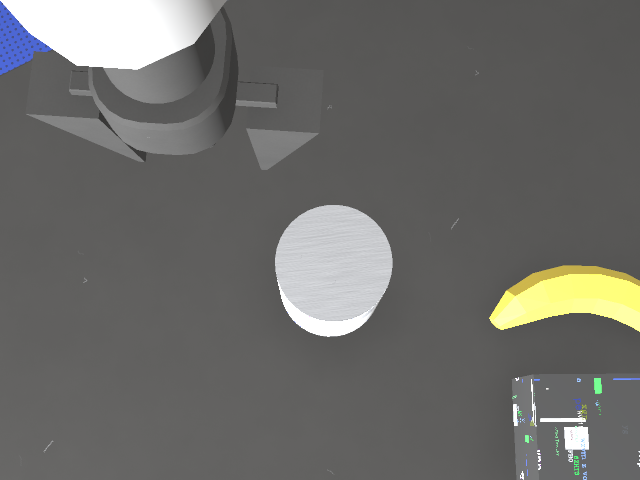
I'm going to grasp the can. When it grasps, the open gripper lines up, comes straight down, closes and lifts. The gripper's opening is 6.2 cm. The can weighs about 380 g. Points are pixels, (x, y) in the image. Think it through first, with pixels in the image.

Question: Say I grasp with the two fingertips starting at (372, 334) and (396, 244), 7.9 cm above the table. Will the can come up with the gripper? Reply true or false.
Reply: Way in: clear.
The fingers overlap it by 3.1 cm from their tips.
They meet a corner or a slope.
That's too steep for friction to hold.
Answer: false
